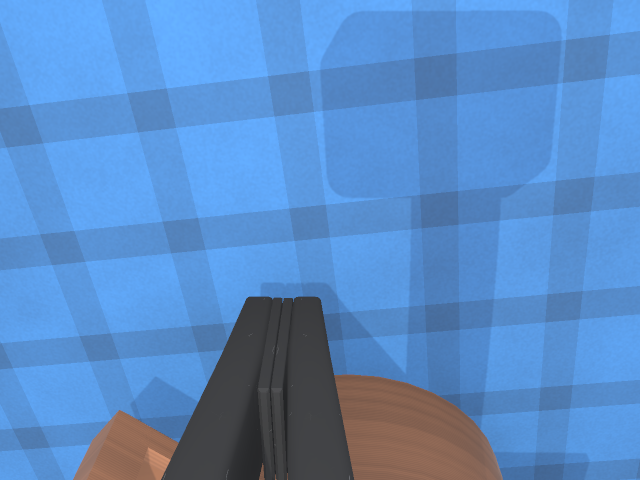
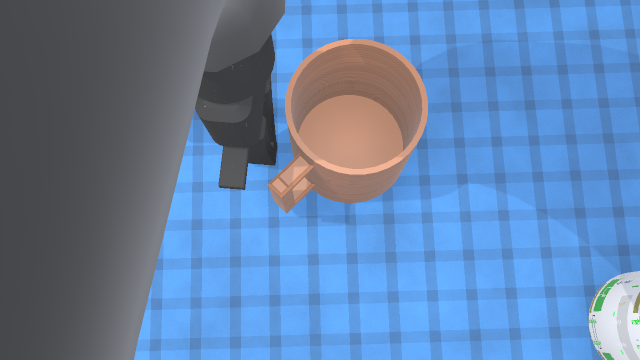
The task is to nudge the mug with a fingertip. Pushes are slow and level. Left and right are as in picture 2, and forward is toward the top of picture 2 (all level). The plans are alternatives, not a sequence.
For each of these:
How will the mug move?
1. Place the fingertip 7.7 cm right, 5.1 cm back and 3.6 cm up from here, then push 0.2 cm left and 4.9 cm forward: It slides, and turns counterclockwise by about 10° (seen from above).
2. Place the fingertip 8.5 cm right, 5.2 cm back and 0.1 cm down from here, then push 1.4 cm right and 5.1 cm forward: It slides, and turns counterclockwise by about 45° (seen from above).
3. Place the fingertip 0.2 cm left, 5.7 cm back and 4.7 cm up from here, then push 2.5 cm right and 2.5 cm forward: It slides along with almost no turn.
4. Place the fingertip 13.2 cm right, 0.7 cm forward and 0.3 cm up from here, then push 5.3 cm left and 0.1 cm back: It slides along with almost no turn.
